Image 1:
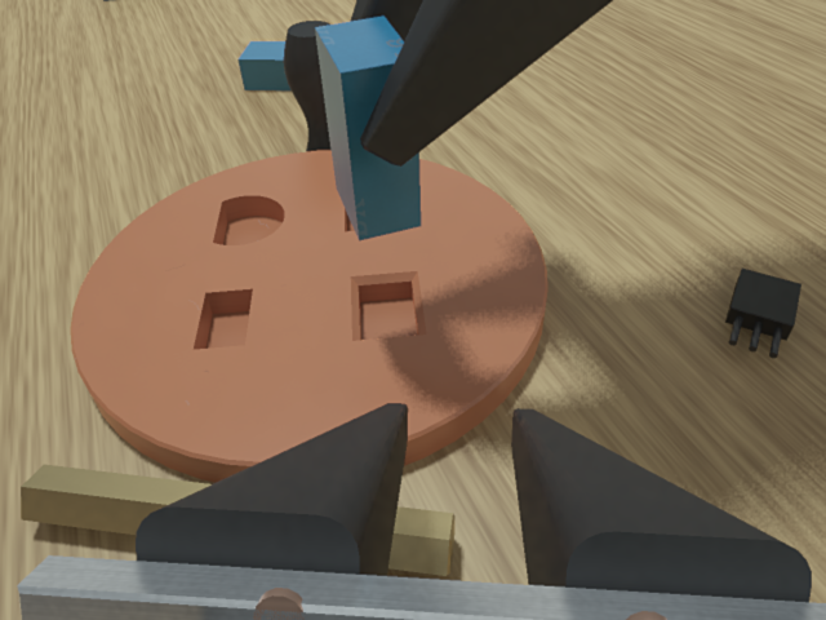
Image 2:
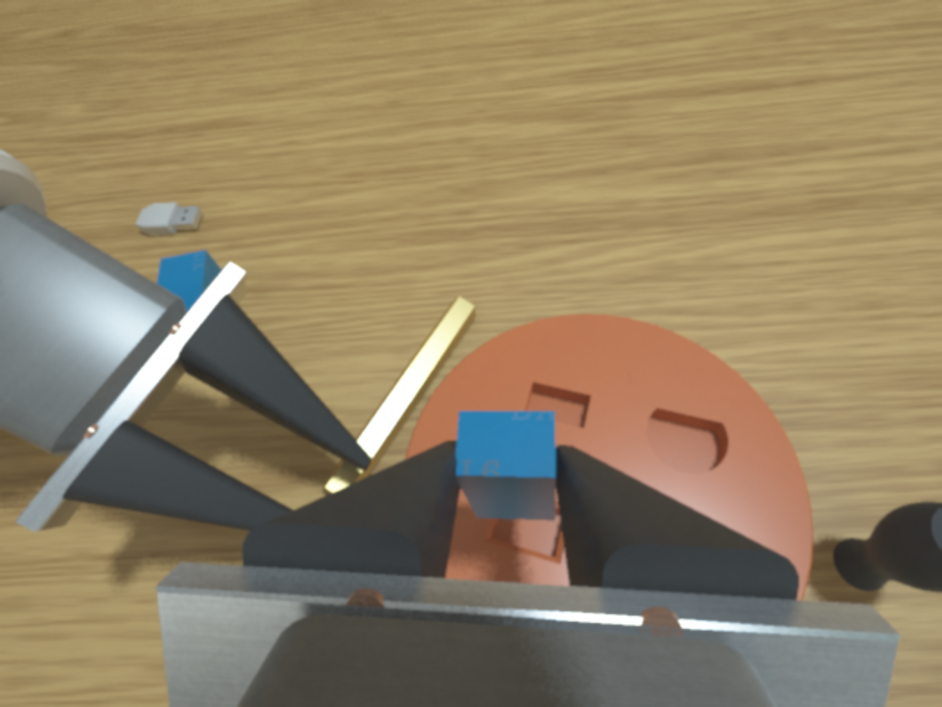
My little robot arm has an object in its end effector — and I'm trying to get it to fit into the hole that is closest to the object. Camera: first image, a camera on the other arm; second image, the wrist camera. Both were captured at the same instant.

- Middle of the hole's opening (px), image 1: [386, 304]
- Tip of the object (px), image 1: [377, 207]
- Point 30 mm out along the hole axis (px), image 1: [379, 215]
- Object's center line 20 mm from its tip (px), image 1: [371, 133]
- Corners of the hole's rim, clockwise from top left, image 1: [357, 280], [411, 275], [418, 329], [359, 334]
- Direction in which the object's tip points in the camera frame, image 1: [0.03, 0.71, 0.70]
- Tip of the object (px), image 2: [516, 492]
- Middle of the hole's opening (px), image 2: [528, 522]
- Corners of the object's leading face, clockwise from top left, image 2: [480, 465], [554, 467], [555, 520], [477, 518]
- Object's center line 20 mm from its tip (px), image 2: [511, 470]
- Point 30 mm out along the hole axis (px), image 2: [529, 501]
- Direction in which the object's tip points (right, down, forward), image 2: [0.13, 0.49, 0.86]
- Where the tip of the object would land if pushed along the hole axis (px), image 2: [517, 518]
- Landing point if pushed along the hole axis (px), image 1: [386, 313]
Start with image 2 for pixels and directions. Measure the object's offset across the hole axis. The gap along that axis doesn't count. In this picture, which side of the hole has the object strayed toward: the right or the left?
It has strayed toward the left.
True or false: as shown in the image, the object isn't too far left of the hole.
False
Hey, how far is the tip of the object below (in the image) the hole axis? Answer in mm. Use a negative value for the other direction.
-1.4
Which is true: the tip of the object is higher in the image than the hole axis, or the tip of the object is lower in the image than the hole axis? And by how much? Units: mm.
1.4 mm higher
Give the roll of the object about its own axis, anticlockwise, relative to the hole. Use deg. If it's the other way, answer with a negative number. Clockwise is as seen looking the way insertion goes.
14
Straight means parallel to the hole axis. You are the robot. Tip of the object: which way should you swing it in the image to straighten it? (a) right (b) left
b
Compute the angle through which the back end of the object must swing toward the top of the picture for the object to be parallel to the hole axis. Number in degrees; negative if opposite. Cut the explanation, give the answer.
-1
